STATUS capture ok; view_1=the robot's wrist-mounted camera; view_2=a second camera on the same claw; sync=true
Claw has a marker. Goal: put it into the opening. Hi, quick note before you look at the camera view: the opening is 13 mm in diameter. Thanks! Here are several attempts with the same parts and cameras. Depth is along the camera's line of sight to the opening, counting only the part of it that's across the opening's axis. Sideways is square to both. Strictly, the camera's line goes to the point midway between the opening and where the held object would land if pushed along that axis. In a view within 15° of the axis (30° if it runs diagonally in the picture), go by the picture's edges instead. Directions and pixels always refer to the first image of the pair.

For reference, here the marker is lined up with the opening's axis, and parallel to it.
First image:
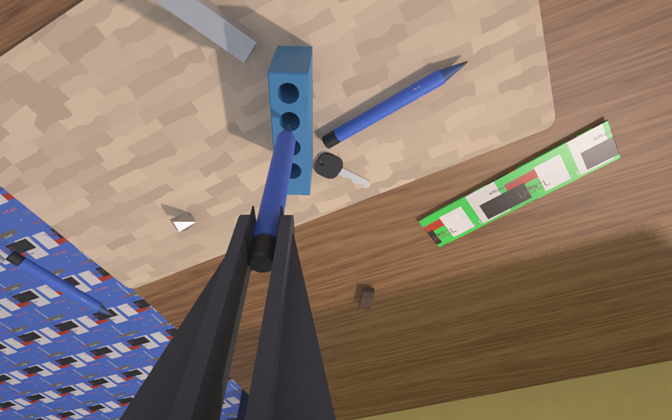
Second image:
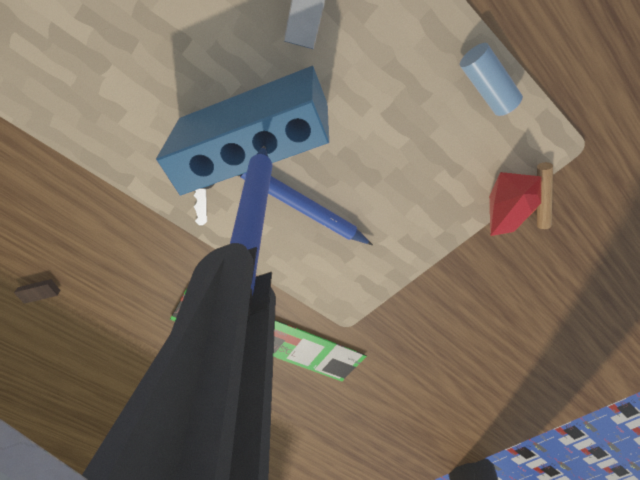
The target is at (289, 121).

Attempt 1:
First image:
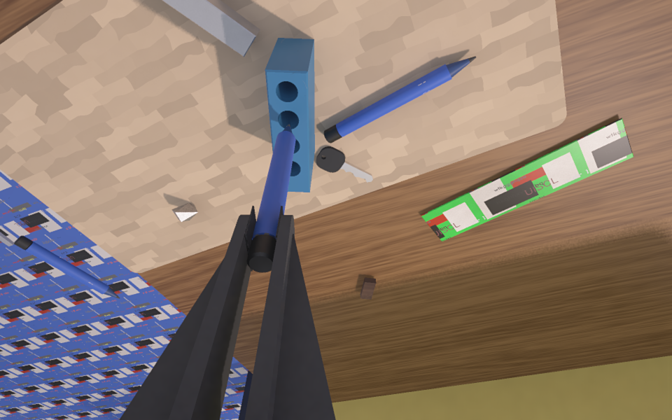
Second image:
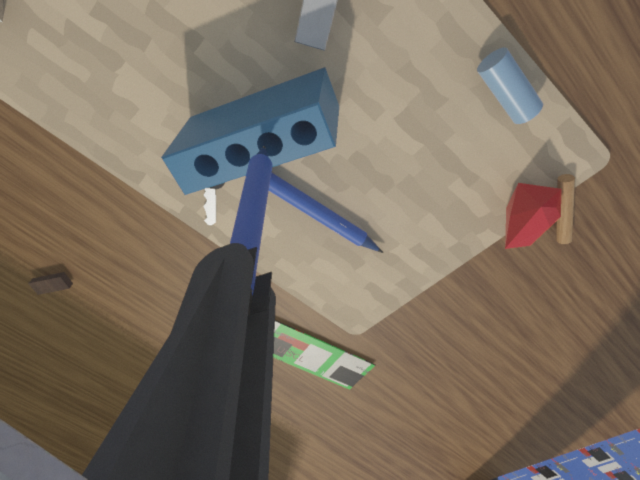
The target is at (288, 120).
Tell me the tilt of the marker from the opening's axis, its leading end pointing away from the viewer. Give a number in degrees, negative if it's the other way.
4

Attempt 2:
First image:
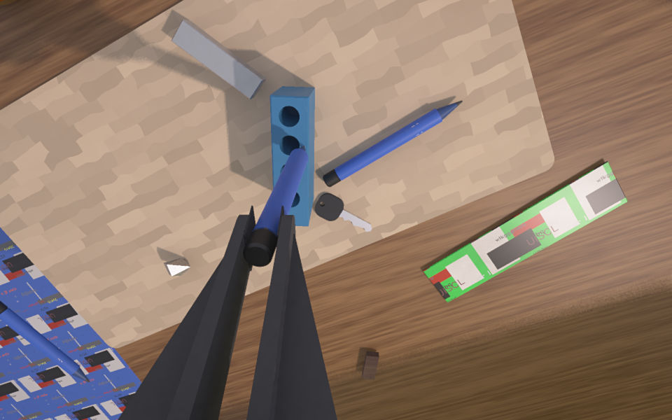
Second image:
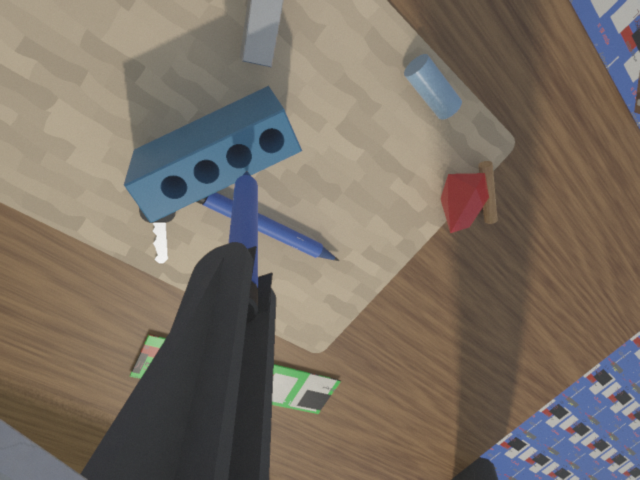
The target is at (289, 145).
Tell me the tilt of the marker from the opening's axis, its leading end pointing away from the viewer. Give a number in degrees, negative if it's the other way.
-7
